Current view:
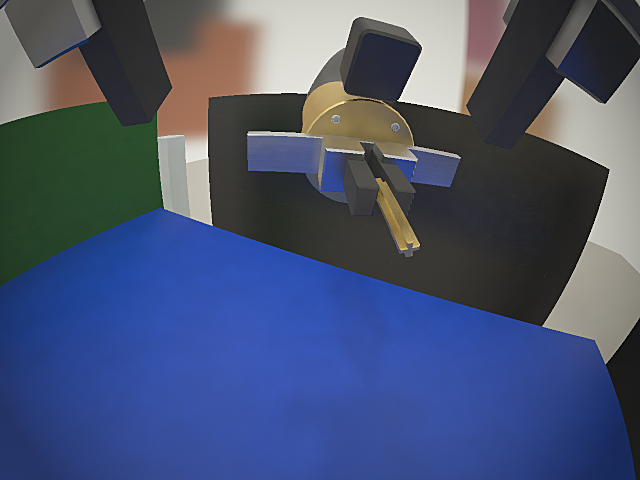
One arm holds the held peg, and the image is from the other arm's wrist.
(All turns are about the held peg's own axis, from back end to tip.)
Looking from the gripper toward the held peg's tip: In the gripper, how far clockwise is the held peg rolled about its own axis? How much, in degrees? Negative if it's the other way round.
17
